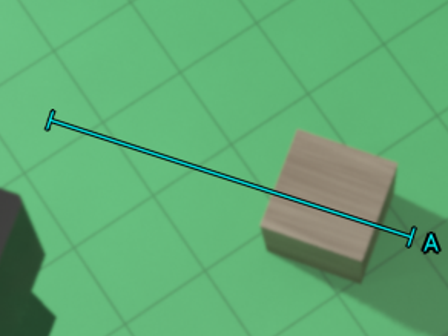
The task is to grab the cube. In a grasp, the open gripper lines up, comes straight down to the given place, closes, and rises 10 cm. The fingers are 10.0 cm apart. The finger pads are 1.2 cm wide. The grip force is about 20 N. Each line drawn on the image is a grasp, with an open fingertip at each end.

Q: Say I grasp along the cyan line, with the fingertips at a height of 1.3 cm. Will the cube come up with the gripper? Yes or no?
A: Yes
